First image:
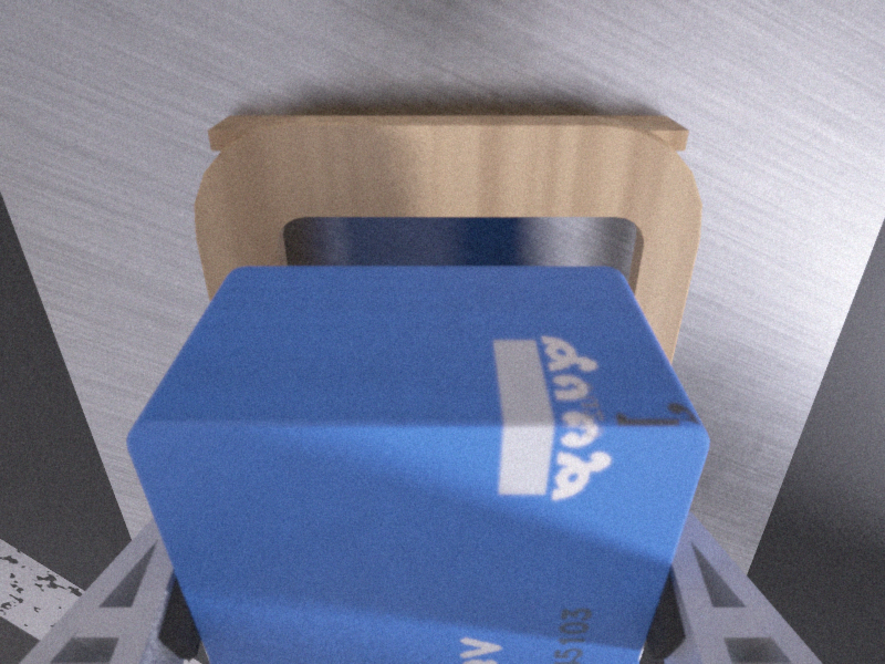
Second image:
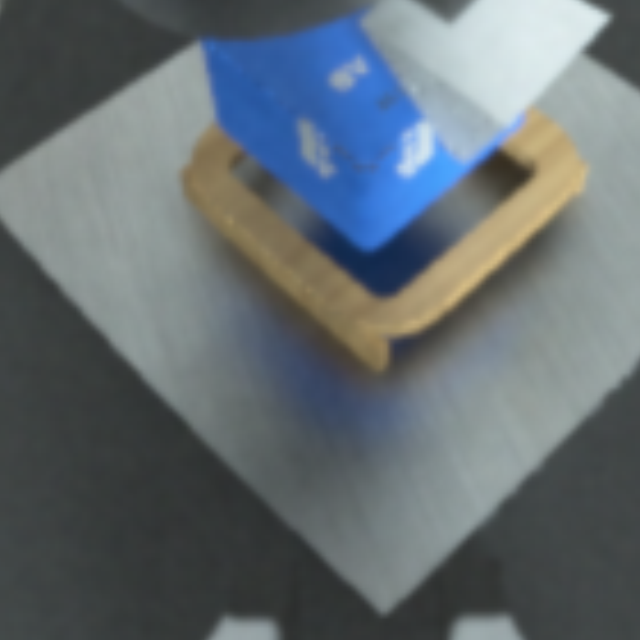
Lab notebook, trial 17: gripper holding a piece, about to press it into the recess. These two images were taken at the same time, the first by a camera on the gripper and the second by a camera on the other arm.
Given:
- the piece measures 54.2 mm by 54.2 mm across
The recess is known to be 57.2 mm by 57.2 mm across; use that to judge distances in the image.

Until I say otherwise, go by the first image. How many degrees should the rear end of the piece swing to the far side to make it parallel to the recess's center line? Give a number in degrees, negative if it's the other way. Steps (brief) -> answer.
If it were straight, the piece would be seen about 39° from end-on
It's seen about 41° from end-on
Its rear end leans 41 - 39 = 2° to the far side, so its leading end points to the near side
Answer: -2

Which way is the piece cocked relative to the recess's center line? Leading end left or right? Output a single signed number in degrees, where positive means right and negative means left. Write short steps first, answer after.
Leading end at (427, 419)
30 mm back along its center line: (422, 592)
If it were straight, that would be at (422, 585)
The difference has a component of 0.4 px right
At about 8.68 px/mm, that's 0.4 / 8.68 = 0.0 mm
Its rear end leans asin(0.0 / 30) = 0° that way
Answer: 0

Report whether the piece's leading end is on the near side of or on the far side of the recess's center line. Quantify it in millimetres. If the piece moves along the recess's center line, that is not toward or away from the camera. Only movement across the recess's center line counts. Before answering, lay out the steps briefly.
The first image: leading end at (427, 419), recess at (458, 372)
The second image: leading end at (369, 119), recess at (383, 166)
Let g be the gap along the axis, d the offset away from the first image's camera, and s the offset to the right in the first image
s ≈ -5.1 mm
In the first image it looks 7.2 mm out along the axis: 0.57 g + 0.82 d + 0.03 s = 7.2
In the second image it looks 11.1 mm out along the axis: 0.63 g - 0.57 d - 0.54 s = 11.1
Solving: g = 13.1 mm, d = -0.1 mm
Answer: 0.1 mm to the near side

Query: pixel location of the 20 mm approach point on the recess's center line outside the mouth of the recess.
(461, 449)

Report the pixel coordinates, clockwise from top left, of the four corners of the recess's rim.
(272, 217), (648, 217), (599, 491), (313, 491)

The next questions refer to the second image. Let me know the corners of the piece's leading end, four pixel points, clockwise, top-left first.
(211, 121), (370, 7), (529, 118), (369, 255)

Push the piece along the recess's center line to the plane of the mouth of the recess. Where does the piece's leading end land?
(369, 155)

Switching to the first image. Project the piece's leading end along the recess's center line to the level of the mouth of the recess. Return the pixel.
(429, 372)
